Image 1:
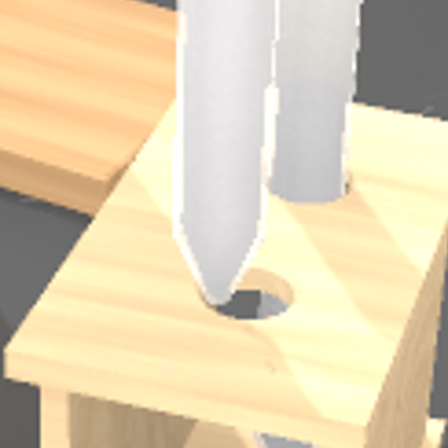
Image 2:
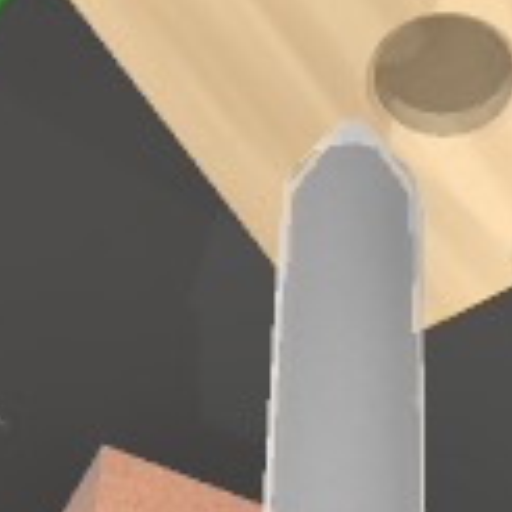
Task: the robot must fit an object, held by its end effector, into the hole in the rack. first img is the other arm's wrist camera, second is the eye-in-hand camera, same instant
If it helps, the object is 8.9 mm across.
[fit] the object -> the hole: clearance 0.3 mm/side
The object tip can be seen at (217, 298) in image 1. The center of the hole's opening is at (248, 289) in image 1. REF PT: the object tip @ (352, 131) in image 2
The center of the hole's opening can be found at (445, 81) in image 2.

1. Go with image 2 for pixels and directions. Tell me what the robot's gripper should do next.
Shift the object 6.2 mm to the right and 1.9 mm toward the viewer. Then guide it straight in.
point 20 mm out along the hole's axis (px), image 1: (256, 121)
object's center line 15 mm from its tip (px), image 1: (222, 171)
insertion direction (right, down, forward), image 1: [-0.10, 0.82, 0.57]
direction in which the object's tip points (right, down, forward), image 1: [-0.10, 0.81, 0.58]
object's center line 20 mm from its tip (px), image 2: (348, 317)
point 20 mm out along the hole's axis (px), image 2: (455, 257)
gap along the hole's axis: 2.8 mm
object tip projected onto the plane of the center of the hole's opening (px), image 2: (352, 108)
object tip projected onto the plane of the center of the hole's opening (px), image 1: (216, 321)
